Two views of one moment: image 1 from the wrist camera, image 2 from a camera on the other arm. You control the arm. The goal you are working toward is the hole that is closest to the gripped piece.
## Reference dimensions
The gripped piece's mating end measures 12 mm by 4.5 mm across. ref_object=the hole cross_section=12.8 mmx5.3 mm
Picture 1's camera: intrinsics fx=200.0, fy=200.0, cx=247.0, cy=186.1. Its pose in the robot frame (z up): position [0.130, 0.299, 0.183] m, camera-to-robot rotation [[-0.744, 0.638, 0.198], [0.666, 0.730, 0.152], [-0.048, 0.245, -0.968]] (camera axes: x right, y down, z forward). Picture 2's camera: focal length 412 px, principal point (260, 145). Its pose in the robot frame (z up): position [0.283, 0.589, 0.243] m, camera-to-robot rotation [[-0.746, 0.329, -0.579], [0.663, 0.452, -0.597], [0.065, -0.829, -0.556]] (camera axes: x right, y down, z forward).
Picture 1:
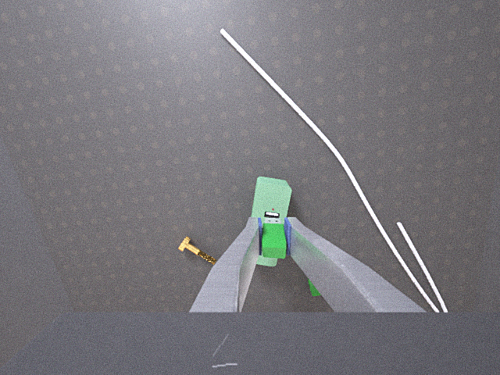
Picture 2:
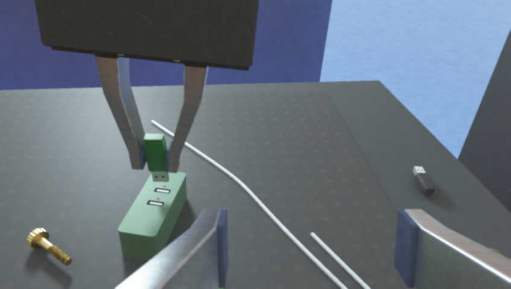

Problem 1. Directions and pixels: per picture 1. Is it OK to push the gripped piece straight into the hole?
Not yet. Tilt the gripped piece's rear end 3.5° right and 2.1° closer to the camera, pivoting on its tip. Roll it 8.3° clockwise, as seen from its rear end. Then guide it straight in.
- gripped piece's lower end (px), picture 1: (272, 220)
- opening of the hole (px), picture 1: (271, 215)
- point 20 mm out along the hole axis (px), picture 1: (273, 225)
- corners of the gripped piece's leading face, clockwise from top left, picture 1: (265, 217), (280, 218), (280, 223), (265, 222)
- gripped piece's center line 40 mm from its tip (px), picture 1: (274, 250)
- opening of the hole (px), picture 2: (162, 190)
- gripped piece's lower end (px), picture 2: (161, 180)
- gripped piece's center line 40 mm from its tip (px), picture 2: (154, 138)
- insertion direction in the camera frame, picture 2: [-0.07, 0.83, 0.56]
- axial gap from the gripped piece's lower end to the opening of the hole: 10.7 mm
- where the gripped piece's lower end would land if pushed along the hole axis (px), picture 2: (162, 190)
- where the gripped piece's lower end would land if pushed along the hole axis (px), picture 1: (271, 215)
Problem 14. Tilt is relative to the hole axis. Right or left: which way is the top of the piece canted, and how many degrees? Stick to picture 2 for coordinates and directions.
Left, 3.6 degrees
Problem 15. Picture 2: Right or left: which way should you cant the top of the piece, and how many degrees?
Right, 3.6 degrees
